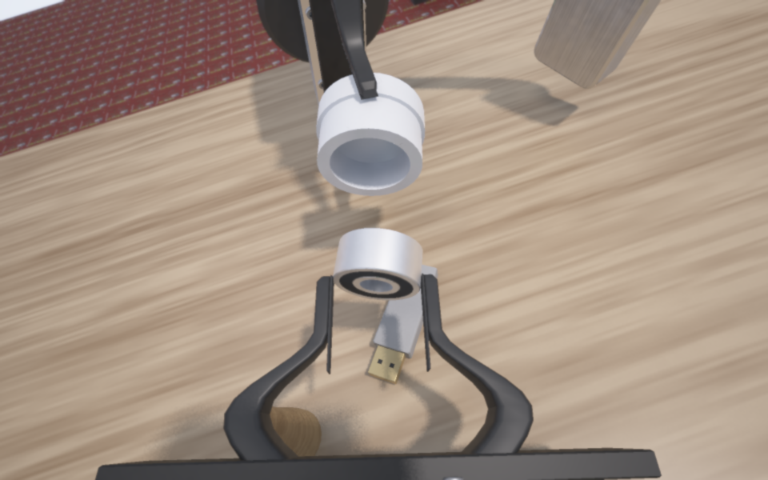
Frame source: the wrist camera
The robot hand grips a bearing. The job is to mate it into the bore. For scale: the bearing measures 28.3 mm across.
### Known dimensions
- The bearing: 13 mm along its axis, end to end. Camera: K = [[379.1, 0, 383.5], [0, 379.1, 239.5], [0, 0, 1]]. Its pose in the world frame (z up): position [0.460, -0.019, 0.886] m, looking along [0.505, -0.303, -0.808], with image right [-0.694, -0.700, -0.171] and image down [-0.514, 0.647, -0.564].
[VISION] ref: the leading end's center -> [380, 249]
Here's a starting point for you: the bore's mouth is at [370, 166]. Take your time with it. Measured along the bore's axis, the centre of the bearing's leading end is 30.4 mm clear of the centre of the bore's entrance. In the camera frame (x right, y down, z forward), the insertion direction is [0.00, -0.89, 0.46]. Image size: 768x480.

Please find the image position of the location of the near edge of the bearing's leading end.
[381, 228]

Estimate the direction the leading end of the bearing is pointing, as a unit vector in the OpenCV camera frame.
[0.11, -0.88, 0.46]

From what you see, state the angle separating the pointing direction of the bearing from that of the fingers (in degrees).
8

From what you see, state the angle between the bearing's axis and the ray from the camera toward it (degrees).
64

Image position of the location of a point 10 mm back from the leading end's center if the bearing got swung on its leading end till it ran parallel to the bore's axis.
[380, 276]

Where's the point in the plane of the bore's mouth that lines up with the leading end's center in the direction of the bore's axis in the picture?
[381, 176]

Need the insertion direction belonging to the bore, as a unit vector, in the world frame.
[0.69, -0.72, 0.12]

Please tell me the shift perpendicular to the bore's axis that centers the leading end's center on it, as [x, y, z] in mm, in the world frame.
[1.6, 2.7, 6.5]

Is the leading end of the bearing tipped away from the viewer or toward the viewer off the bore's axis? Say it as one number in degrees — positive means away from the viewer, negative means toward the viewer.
0

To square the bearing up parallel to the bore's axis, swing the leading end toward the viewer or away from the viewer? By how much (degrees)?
0°

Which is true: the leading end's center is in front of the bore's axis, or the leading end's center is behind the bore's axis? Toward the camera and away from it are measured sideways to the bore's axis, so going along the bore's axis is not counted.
behind

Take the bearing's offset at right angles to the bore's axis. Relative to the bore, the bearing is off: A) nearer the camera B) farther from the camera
B

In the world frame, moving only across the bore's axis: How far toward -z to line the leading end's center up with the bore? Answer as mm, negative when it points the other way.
-6.5

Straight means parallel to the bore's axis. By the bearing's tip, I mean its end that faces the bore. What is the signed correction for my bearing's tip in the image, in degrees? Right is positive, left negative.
-6°

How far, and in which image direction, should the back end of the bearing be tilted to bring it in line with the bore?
6° to the right

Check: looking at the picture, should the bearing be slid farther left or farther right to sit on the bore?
Farther left
